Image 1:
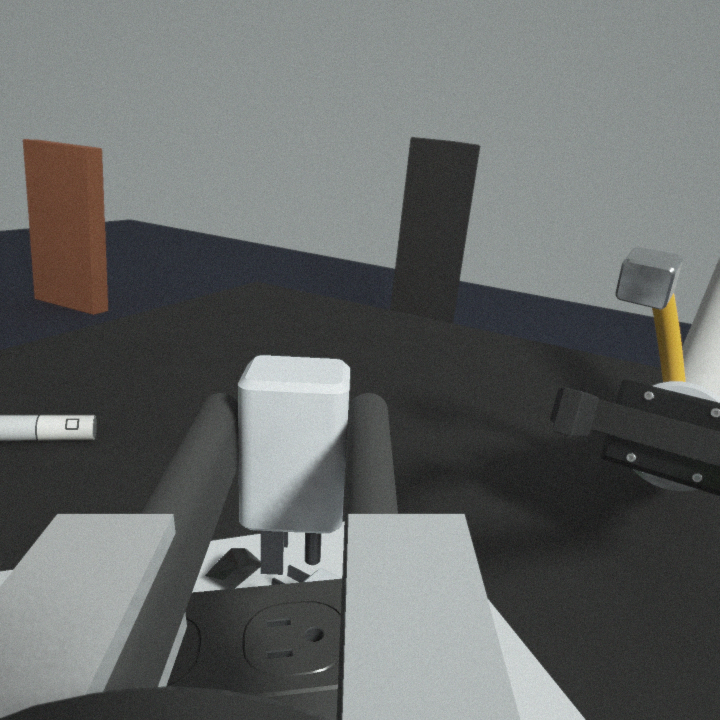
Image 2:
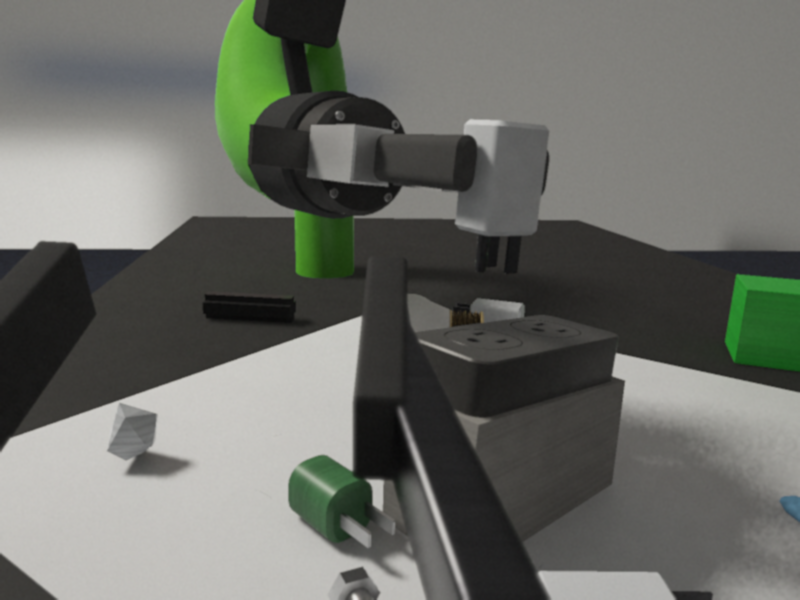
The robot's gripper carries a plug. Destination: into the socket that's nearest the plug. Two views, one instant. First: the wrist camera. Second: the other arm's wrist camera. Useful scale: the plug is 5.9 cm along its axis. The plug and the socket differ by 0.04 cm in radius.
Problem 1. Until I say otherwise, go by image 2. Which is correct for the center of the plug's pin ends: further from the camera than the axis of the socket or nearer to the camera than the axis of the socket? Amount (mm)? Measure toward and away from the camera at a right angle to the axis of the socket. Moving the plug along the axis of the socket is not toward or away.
Further, 1 mm
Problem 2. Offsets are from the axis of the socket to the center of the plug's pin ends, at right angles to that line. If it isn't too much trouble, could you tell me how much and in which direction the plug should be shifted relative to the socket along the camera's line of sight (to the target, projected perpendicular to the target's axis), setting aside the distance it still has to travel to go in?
1 mm toward the camera
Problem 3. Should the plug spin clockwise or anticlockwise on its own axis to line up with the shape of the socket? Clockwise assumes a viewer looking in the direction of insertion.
Anticlockwise
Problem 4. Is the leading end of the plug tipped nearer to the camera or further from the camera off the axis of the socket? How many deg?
Further, 3°
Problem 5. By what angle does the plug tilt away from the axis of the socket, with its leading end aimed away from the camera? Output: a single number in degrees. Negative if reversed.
3
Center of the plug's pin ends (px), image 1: x=292, y=560
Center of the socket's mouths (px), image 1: x=295, y=635
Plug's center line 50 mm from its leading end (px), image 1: x=296, y=402
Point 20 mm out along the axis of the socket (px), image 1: x=293, y=583
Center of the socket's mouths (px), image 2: x=483, y=338
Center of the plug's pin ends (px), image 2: x=490, y=270
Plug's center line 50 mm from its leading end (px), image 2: x=504, y=147
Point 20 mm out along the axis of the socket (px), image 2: x=489, y=292
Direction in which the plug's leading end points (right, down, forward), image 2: [-0.08, 0.97, 0.25]
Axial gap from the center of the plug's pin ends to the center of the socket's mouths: 29 mm
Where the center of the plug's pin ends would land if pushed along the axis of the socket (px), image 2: x=482, y=338
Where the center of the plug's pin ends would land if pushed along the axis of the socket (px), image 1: x=294, y=638
